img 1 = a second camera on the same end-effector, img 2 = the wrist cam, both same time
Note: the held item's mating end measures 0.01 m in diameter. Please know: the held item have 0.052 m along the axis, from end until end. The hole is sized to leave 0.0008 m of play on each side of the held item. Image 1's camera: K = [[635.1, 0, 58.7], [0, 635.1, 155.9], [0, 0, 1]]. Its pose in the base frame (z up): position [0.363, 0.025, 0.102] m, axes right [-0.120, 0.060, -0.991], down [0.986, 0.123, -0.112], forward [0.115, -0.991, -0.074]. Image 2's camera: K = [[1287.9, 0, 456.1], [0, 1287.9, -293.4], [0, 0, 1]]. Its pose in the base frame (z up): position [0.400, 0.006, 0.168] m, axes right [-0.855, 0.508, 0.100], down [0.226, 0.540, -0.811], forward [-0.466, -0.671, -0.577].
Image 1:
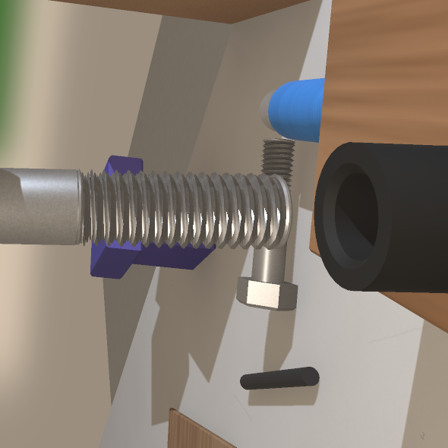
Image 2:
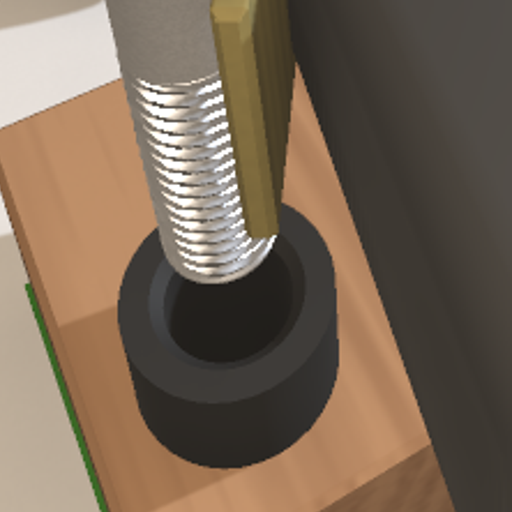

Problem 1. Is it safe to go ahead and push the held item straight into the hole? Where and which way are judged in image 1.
Yes. It's lined up and straight, so slide it straight in.
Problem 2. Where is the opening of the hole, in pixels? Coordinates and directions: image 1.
[348, 215]
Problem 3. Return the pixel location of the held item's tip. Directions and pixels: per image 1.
[278, 211]
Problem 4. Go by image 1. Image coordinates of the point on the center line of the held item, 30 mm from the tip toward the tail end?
[47, 206]
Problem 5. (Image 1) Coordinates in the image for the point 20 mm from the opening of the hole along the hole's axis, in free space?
[197, 211]
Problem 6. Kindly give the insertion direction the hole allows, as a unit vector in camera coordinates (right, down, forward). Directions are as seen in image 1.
[1.00, 0.04, 0.06]
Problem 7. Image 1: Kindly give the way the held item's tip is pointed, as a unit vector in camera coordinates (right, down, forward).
[1.00, 0.02, 0.04]
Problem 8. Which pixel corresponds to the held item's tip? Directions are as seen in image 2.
[220, 231]
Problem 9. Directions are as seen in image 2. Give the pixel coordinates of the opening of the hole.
[227, 291]
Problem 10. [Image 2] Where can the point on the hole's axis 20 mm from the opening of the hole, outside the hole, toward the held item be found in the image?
[209, 162]
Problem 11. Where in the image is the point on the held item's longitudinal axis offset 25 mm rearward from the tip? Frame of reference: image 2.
[185, 42]
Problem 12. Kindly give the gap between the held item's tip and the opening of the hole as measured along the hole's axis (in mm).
9.2 mm
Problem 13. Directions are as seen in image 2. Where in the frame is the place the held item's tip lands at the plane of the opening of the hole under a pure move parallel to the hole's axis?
[228, 287]
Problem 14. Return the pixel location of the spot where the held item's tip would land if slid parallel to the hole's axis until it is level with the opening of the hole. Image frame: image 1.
[347, 213]
